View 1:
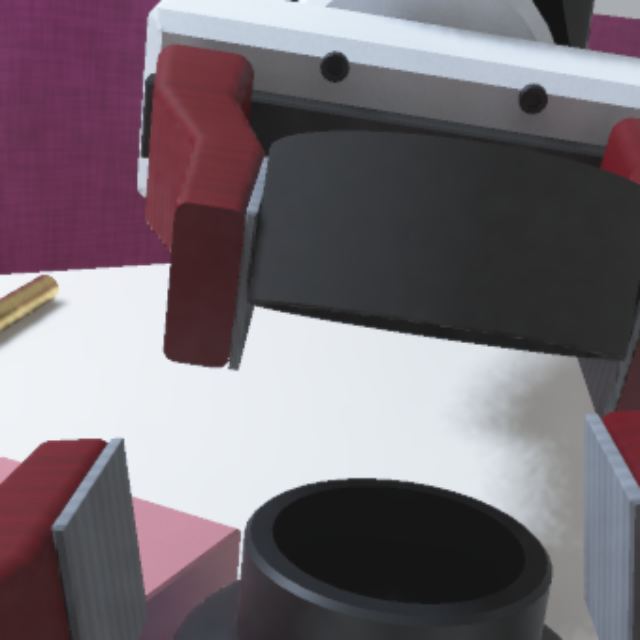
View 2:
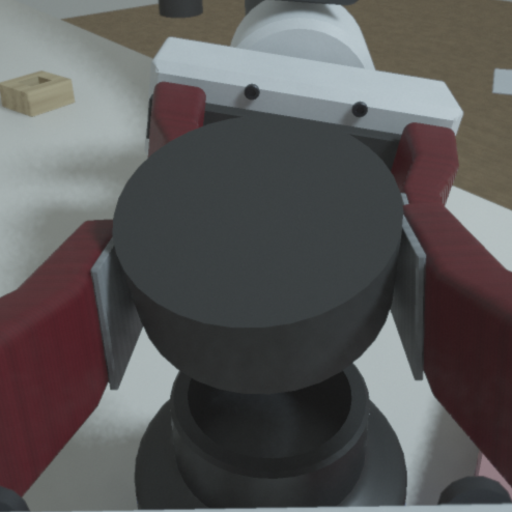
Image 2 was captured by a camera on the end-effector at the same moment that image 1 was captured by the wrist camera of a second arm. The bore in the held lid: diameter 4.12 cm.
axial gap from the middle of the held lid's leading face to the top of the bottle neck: 27.9 mm
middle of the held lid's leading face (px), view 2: [263, 276]
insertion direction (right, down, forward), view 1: [-0.09, 0.94, 0.34]
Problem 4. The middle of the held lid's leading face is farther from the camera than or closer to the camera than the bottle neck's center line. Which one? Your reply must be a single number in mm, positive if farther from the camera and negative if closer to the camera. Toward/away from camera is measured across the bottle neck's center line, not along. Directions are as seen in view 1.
0.4
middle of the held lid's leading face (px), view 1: [433, 332]
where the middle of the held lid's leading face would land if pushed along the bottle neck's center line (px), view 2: [264, 391]
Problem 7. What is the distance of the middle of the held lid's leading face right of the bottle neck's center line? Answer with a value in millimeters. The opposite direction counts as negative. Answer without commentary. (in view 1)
0.9
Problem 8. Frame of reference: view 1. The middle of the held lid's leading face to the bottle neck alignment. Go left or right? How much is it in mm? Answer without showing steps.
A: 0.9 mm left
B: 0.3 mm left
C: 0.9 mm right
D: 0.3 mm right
A
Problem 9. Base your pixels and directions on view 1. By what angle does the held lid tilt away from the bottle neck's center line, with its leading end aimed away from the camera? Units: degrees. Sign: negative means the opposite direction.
-17
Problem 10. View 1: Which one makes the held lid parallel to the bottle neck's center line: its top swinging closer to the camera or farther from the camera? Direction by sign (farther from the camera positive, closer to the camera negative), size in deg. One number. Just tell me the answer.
-17
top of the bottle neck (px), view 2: [269, 390]
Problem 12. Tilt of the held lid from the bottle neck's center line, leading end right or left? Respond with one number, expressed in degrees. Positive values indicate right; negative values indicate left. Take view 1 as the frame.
-1
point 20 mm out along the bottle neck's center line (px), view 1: [417, 393]
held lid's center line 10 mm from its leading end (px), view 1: [446, 250]
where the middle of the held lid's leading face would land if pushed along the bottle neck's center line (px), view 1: [405, 538]
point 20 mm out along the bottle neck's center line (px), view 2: [268, 310]
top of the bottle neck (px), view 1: [398, 538]
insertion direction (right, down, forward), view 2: [0.02, 0.88, 0.47]
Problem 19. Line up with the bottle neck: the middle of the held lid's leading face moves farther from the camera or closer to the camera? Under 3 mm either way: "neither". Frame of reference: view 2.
neither
